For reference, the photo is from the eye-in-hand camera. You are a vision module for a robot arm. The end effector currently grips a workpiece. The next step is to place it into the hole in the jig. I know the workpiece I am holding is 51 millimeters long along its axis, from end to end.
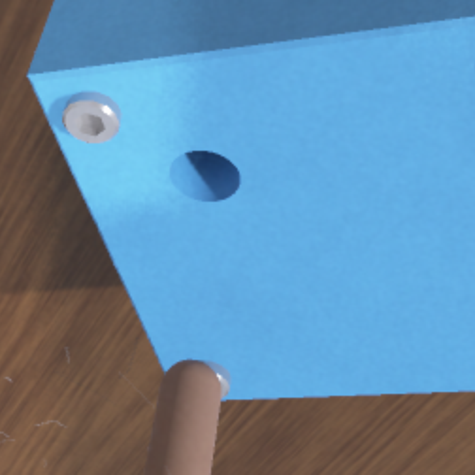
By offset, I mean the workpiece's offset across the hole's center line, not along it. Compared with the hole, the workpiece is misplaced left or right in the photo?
Right

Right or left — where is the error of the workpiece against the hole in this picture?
Right
